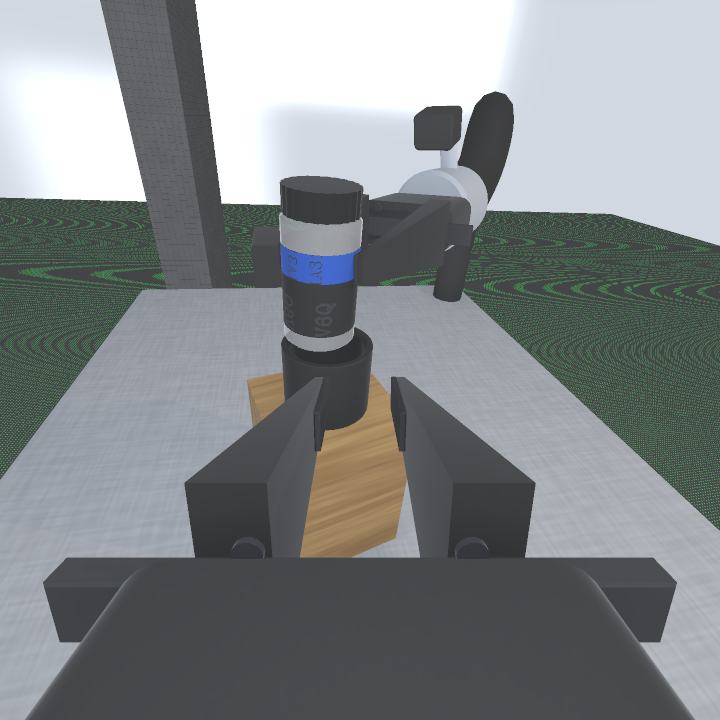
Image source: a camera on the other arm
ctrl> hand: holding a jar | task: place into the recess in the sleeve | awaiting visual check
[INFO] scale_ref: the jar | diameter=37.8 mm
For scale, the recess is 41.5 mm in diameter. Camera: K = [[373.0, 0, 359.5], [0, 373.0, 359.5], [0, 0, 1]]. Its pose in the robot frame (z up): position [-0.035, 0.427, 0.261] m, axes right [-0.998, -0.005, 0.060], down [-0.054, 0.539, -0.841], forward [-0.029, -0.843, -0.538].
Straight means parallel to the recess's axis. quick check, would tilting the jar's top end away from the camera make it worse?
no

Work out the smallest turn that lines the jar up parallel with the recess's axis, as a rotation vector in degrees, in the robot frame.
[3, 1, 0]

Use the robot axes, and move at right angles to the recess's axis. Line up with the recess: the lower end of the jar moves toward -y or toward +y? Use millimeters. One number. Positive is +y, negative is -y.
-1.7

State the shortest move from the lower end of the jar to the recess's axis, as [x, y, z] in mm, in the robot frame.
[-4.5, -1.7, 0.0]

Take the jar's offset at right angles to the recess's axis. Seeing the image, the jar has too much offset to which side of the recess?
The left

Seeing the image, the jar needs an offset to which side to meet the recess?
The right

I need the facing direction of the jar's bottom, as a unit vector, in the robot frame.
[0.02, -0.05, -1.00]

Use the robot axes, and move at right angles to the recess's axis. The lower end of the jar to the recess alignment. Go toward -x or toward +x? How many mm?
-x, 4.5 mm

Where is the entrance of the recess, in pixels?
(327, 342)

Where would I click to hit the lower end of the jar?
(319, 334)

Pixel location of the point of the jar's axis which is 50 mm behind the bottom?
(321, 244)

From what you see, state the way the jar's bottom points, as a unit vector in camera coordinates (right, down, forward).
[-0.08, 0.81, 0.58]

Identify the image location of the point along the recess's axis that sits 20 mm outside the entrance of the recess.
(328, 309)

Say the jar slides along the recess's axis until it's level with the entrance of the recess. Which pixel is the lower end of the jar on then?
(319, 343)
